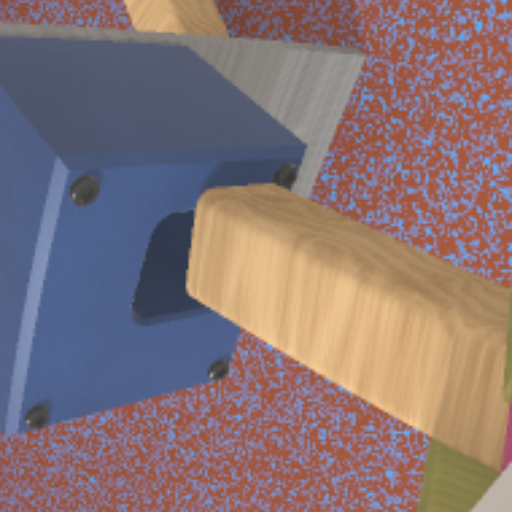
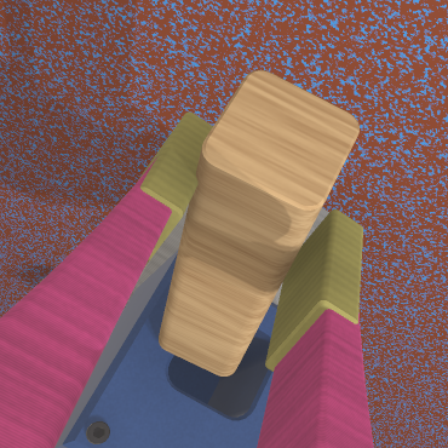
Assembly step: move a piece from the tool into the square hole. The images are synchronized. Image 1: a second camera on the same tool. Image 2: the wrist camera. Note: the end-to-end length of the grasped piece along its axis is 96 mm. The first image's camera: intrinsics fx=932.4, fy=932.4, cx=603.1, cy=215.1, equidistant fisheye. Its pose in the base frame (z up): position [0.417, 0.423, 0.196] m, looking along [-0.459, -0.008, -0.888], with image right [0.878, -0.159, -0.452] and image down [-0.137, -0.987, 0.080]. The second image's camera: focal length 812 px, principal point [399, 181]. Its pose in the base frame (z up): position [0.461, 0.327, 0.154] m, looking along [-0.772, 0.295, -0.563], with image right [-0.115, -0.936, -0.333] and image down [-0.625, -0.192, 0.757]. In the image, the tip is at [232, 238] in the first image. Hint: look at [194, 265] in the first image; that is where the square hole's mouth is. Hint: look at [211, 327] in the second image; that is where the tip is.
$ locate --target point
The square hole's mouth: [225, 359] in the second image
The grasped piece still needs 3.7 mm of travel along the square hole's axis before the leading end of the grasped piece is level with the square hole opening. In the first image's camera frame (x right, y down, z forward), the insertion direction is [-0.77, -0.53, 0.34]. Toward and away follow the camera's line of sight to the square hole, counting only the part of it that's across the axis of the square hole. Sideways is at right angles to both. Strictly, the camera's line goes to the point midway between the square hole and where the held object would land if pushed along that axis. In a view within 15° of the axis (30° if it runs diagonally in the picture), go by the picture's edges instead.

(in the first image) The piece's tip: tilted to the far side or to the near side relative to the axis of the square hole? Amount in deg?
9 degrees to the far side
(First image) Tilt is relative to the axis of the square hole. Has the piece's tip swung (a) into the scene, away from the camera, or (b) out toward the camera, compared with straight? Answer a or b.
a
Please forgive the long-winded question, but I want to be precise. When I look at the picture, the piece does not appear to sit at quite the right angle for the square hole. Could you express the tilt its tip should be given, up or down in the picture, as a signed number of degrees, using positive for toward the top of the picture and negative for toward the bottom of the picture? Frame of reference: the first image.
+11°
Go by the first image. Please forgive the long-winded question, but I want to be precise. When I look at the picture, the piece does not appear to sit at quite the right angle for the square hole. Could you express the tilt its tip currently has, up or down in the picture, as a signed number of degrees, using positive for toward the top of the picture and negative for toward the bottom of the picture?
-11°
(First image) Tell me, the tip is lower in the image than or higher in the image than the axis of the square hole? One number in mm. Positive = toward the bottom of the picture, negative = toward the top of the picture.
-8.9
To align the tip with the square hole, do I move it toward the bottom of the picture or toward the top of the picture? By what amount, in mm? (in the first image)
8.9 mm down
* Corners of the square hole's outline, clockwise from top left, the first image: [160, 216], [258, 206], [224, 306], [129, 325]
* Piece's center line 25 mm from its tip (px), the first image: [323, 286]
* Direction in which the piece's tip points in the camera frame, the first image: [-0.86, -0.32, 0.41]
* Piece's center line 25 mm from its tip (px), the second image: [224, 292]
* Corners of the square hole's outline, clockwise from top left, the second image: [207, 296], [282, 342], [243, 423], [162, 378]
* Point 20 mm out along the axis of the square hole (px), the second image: [253, 344]
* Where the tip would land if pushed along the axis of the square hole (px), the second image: [206, 330]
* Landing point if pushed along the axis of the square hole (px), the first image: [221, 228]
